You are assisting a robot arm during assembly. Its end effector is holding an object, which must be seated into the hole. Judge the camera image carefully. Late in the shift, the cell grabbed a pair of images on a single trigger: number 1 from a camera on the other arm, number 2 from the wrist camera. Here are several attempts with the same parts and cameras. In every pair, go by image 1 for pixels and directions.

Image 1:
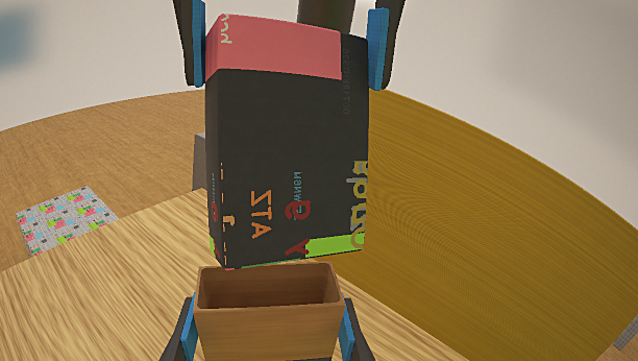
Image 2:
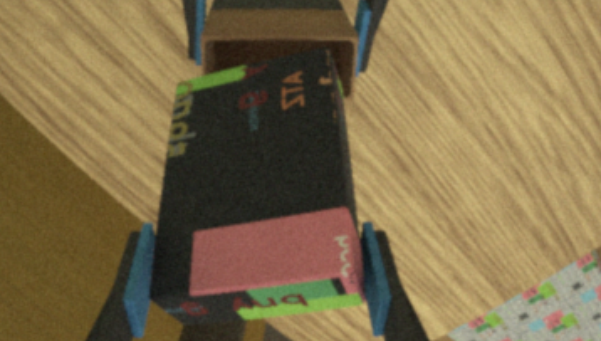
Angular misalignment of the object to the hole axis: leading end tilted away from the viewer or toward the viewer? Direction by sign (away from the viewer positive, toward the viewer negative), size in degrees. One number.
-20.6

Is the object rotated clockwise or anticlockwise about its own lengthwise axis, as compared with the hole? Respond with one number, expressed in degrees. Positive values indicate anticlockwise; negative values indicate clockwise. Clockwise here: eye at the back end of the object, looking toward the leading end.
17.8

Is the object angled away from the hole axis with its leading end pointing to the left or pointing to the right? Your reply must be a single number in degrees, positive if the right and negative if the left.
1.9

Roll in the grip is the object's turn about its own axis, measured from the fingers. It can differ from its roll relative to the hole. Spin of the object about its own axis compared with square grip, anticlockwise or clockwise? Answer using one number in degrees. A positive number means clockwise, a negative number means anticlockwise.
-17.8

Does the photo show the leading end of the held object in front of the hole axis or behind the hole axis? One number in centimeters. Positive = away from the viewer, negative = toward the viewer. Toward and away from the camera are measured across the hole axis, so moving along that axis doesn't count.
-0.1
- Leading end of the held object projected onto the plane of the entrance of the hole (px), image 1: [286, 286]

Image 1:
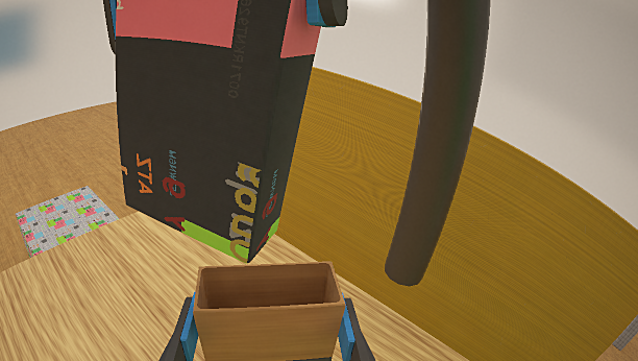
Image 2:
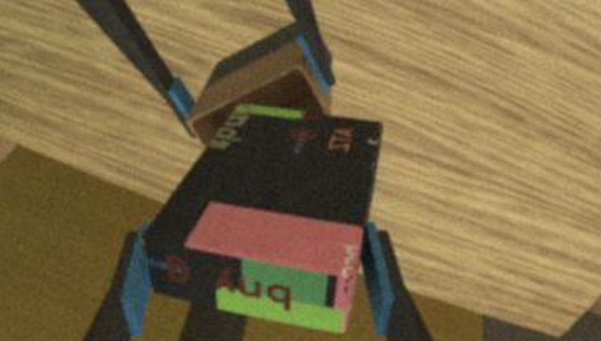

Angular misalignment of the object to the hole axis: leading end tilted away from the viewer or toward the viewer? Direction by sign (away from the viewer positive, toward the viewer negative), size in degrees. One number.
5.3

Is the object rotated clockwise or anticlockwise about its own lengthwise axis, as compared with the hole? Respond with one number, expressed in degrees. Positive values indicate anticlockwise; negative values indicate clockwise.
-30.5

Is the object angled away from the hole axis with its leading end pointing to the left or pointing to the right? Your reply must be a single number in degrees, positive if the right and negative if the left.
-7.3

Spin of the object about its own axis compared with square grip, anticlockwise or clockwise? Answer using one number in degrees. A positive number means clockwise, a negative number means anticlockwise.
0.1

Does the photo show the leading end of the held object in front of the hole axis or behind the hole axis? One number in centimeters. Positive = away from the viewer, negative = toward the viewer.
0.5
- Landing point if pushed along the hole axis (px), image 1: [207, 279]

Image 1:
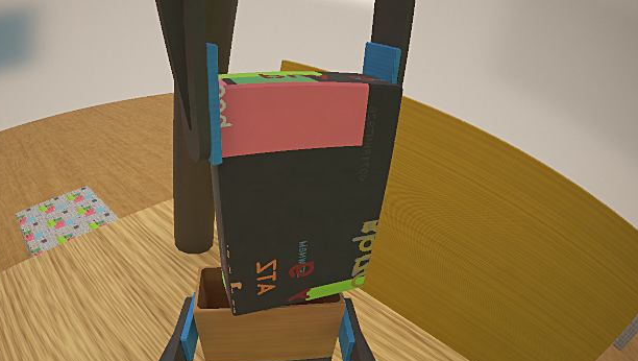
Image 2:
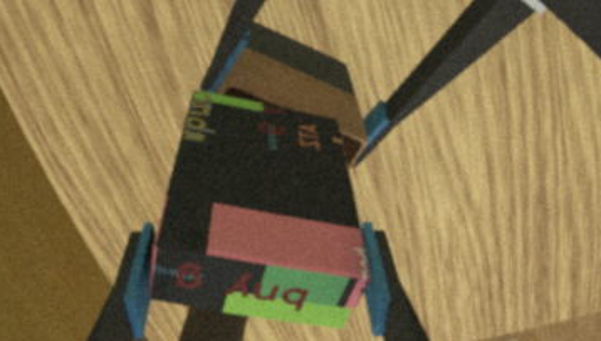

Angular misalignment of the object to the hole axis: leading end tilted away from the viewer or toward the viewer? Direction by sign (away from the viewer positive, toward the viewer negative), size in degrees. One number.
0.4

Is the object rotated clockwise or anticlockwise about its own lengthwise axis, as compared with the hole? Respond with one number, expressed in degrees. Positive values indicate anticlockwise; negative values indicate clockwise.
12.2

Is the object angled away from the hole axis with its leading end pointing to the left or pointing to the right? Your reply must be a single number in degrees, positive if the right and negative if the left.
0.4

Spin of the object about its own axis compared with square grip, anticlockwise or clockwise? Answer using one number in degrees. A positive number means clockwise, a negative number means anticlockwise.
13.3

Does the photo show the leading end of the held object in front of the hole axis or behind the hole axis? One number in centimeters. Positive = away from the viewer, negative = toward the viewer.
0.1
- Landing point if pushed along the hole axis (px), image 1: [293, 284]
